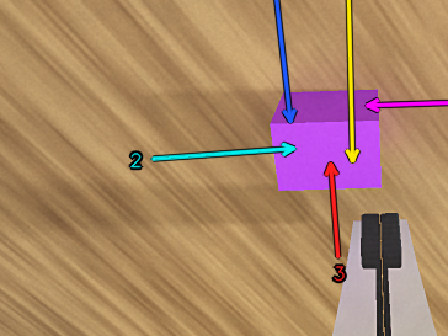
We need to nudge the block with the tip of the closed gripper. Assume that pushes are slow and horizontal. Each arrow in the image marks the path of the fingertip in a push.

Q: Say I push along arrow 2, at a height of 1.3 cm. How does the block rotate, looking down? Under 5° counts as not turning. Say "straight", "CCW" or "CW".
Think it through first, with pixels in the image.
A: The push goes from (153, 158) to (293, 148).
In the image, it goes mostly right.
The center of mass is at (330, 138). Projected to the push's height, it's at (329, 145).
The push's line passes through the center of mass.
Pushing right, through the center of mass, slides it with almost no turn.
Answer: straight
